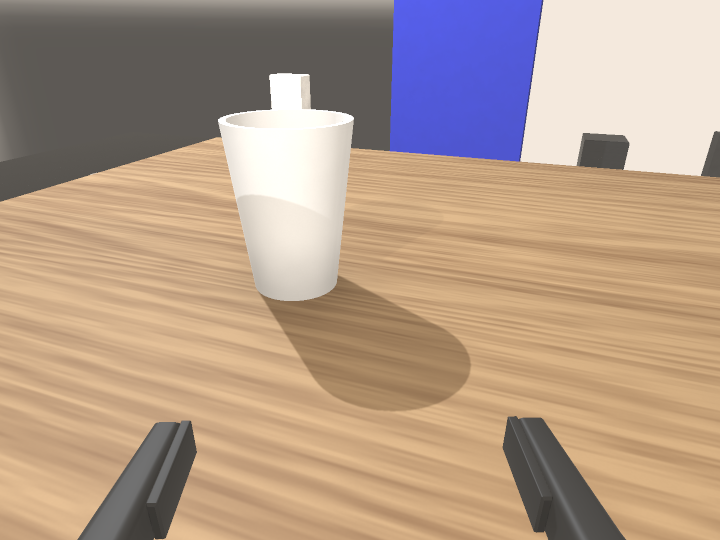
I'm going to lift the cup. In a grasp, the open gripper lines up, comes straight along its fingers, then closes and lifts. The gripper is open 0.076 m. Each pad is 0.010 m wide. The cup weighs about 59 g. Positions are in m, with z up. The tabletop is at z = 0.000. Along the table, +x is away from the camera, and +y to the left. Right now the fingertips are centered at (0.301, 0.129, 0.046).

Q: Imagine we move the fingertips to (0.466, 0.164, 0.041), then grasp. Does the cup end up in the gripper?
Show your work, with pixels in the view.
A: Open fingertips: (221, 221) and (360, 220)
Their height above the table: 0.041 m
Way in: clear.
The fingers overlap it by 0.021 m from their tips.
Width at the pads: 0.055 m
Once gripped, the pads press on it about 10° from head-on.
Weight: about 59 g
Center of mass: (292, 208)
The pads can hold that.
Answer: Yes.
